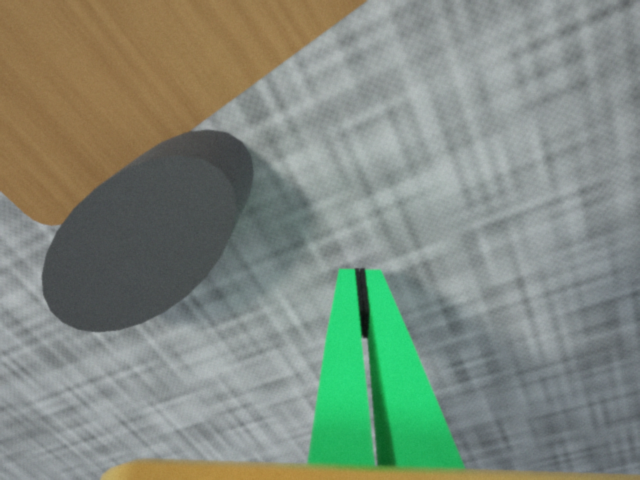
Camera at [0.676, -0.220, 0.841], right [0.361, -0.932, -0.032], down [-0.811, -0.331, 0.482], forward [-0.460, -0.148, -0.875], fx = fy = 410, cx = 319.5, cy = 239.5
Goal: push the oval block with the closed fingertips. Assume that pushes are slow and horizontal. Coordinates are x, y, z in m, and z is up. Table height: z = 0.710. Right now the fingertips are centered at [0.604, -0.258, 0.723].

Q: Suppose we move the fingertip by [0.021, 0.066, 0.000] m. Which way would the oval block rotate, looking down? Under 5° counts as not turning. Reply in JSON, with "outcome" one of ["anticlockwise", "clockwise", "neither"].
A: {"outcome": "anticlockwise"}

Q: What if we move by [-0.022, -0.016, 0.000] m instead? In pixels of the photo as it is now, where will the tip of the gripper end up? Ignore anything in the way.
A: [373, 339]

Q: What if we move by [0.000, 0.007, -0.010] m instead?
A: [339, 258]

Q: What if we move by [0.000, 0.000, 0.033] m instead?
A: [365, 347]
